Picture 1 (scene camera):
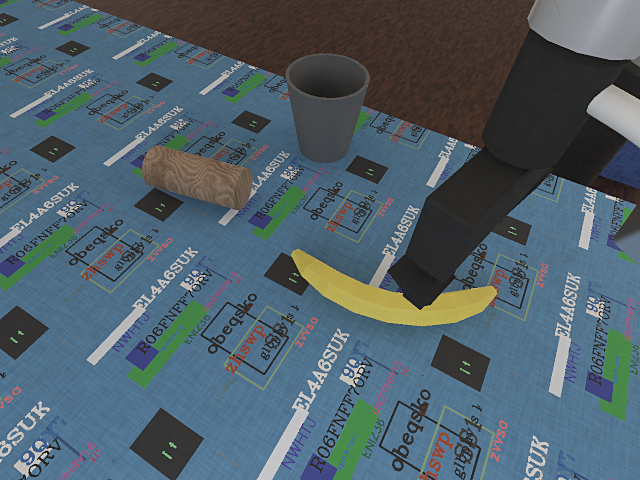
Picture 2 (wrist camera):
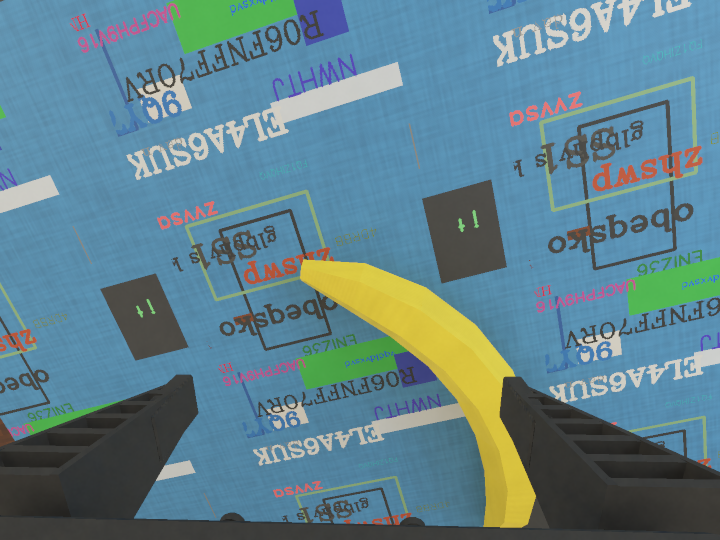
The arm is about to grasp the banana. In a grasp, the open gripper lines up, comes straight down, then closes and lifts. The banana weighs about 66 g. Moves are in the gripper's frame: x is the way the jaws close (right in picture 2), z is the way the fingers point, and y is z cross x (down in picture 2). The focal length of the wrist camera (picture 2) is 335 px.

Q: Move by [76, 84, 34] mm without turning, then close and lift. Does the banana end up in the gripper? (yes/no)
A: yes

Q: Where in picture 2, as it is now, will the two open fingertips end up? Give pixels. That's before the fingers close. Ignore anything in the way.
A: [397, 497] and [614, 501]

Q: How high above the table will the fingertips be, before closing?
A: 8 mm

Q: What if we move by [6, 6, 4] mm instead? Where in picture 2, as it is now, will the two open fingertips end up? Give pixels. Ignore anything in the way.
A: [219, 401] and [512, 403]
